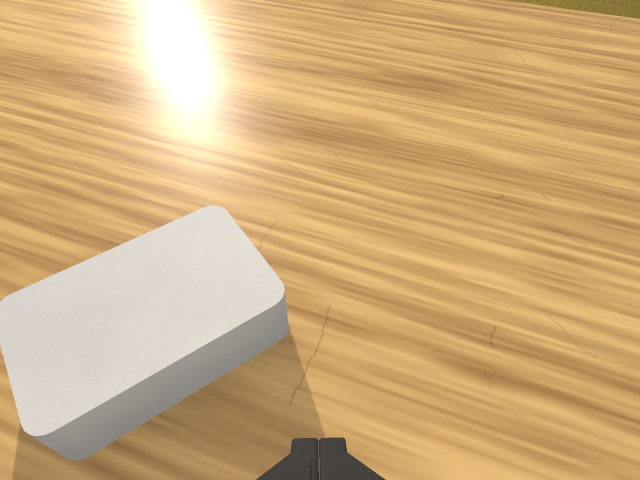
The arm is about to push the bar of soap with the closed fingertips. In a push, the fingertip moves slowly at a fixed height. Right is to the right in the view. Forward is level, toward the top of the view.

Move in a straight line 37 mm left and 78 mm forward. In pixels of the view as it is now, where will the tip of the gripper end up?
(229, 250)

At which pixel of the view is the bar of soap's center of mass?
(152, 318)

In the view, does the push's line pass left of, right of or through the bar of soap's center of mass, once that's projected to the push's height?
Right of it

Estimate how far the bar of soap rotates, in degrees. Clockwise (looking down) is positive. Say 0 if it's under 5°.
-45

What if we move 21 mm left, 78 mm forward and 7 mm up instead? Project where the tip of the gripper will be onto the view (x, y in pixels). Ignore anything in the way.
(267, 240)

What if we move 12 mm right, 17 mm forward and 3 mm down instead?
(354, 395)
